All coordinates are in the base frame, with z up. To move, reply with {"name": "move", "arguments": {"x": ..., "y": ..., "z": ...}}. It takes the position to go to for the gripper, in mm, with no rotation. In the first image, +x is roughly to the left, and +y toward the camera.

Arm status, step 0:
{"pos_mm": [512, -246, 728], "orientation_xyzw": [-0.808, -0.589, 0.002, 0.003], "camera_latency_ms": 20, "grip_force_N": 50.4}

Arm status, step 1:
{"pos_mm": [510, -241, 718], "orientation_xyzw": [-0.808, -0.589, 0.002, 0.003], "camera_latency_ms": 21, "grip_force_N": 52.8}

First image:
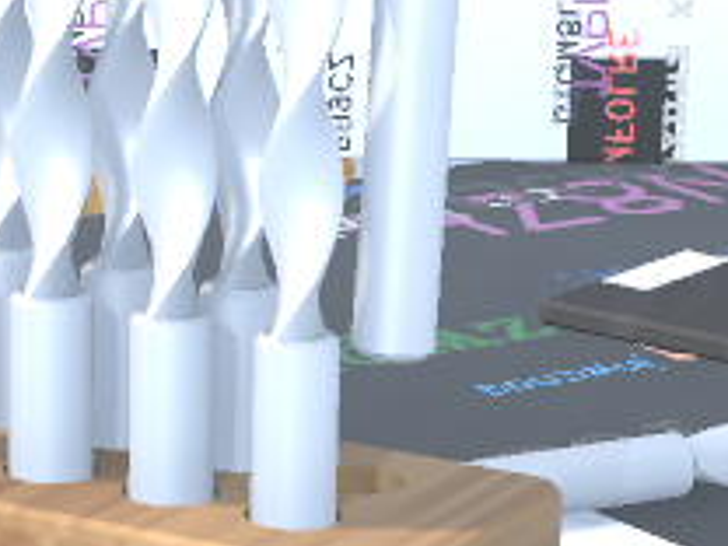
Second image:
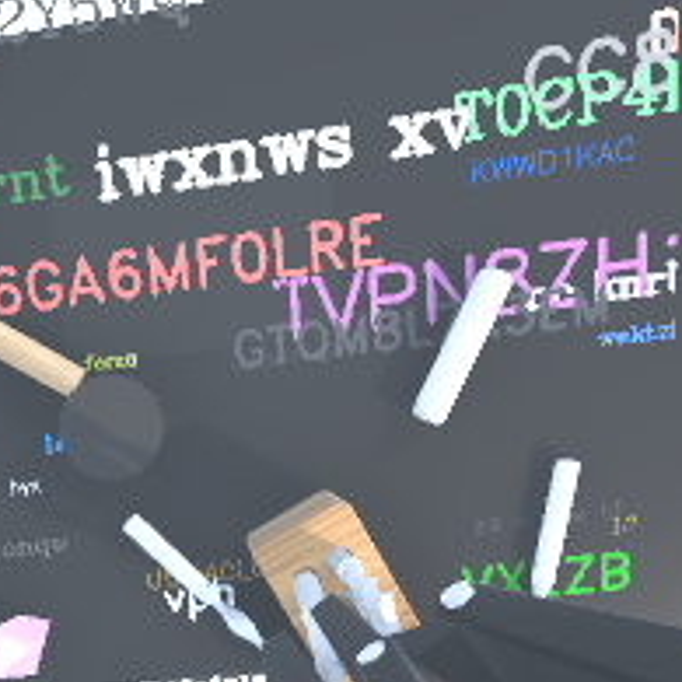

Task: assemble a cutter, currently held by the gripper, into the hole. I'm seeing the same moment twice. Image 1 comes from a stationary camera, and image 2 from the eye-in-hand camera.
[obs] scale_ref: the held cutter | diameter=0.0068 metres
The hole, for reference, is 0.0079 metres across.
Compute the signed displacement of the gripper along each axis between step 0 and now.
[-2, 5, -10]
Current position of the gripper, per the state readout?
[510, -241, 718]
